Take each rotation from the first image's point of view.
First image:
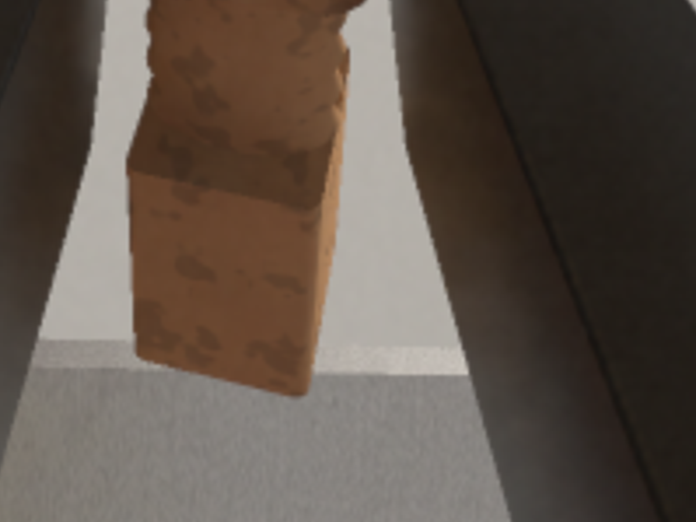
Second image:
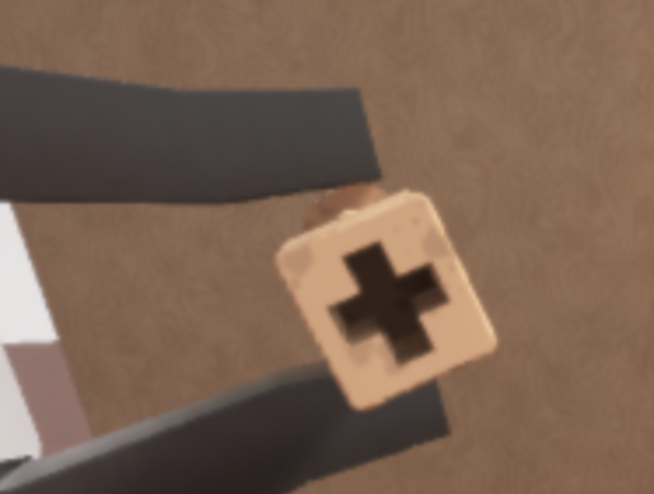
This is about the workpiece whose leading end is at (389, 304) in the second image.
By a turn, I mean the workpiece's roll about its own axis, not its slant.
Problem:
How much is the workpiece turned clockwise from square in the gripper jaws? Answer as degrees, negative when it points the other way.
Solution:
13
